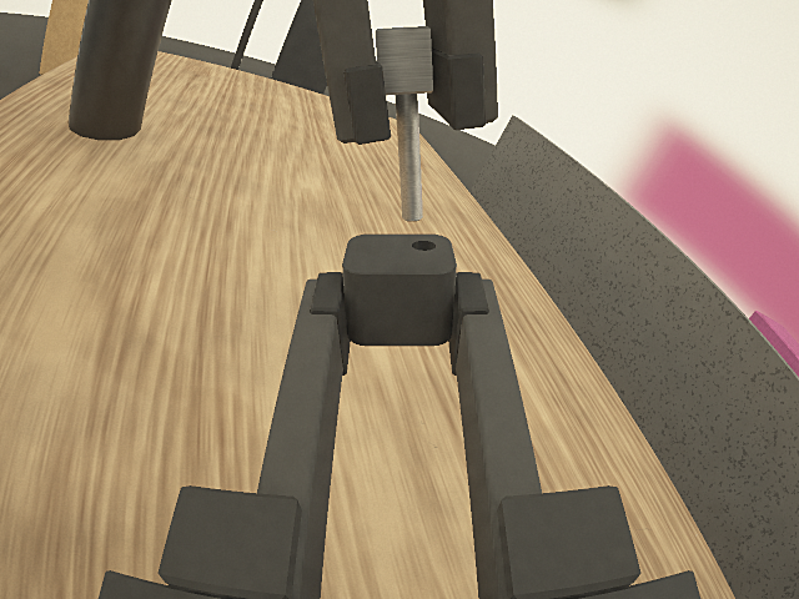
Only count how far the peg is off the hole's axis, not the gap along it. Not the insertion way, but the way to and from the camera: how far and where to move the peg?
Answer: 7 mm farther from the camera
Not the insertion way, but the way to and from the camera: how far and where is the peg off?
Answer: 7 mm too close to the camera
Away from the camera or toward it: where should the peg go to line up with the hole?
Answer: Away from it
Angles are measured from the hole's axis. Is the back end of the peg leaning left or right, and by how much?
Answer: Left, 3°
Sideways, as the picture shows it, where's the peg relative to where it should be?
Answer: Too far left
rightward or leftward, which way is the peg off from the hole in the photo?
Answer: leftward
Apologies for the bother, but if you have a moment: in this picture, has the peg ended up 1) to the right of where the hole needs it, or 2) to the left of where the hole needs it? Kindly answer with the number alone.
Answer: 2
